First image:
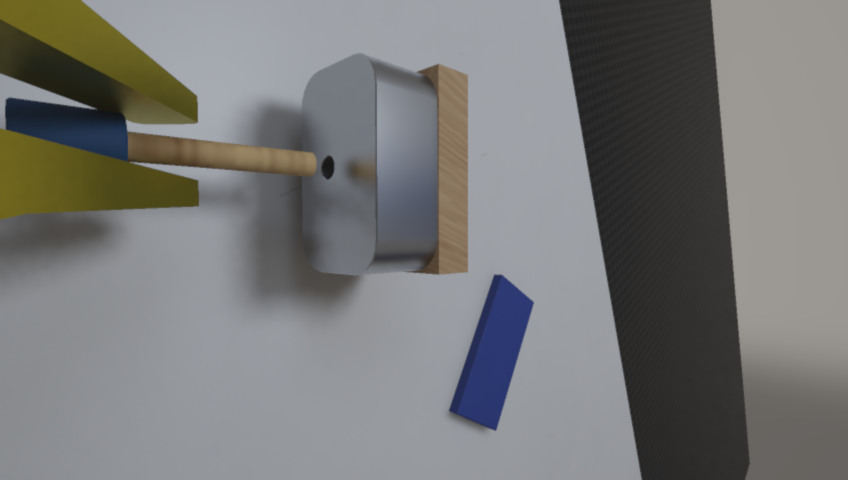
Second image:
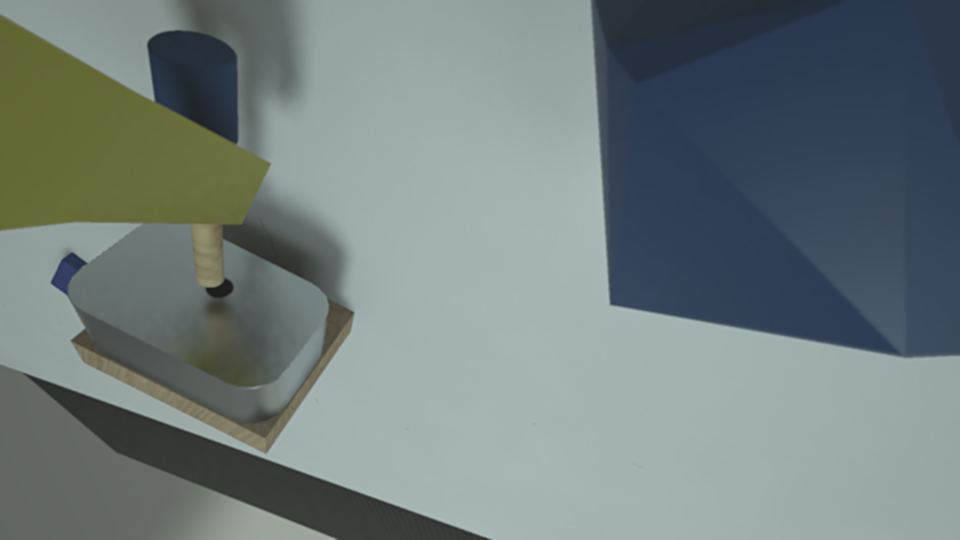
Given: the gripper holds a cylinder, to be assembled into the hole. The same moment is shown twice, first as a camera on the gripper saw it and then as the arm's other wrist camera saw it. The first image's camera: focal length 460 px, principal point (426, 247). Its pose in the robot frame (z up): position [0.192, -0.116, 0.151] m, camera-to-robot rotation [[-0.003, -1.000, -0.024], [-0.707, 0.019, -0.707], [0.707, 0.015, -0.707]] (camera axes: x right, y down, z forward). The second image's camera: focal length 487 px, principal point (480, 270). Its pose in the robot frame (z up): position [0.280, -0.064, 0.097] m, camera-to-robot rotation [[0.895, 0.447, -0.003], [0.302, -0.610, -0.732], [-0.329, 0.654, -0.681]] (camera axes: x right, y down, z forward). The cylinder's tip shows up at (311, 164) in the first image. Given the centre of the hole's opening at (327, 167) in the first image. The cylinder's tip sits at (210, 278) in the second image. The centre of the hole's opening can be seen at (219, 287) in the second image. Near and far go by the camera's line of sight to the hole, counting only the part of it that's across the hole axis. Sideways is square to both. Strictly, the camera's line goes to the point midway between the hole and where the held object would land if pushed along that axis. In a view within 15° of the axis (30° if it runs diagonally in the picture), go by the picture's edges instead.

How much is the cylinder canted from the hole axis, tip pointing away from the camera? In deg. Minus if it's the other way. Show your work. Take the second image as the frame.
If it were straight, the cylinder would be seen about 37° from end-on
It's seen about 41° from end-on
Its back end leans 41 - 37 = 4° farther from the camera, so its tip points closer to the camera
Answer: -4
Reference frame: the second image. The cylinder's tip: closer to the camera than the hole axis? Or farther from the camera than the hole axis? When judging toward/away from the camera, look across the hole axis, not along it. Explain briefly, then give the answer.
The second image: tip at (210, 278), hole at (219, 287)
The first image: tip at (311, 164), hole at (327, 167)
Let g be the gap along the axis, d the offset away from the second image's camera, and s the offset to the right in the second image
s ≈ -2.0 mm
In the second image it looks 2.8 mm out along the axis: 0.59 g + 0.81 d + 0.01 s = 2.8
In the first image it looks 4.6 mm out along the axis: 0.84 g + 0.31 d + 0.44 s = 4.6
Solving: g = 7.2 mm, d = -1.7 mm
Answer: closer
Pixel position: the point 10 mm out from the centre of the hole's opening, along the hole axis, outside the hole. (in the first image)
(298, 164)
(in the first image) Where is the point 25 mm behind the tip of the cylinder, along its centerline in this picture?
(222, 156)
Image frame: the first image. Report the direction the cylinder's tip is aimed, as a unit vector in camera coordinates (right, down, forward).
[0.77, -0.02, 0.64]
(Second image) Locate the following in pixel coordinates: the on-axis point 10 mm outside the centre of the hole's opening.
(216, 266)
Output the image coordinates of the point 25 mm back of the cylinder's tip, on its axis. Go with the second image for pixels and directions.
(205, 211)
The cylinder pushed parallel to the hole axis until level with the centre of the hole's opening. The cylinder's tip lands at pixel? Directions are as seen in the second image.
(213, 293)
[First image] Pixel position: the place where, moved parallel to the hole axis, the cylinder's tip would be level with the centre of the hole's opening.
(332, 167)
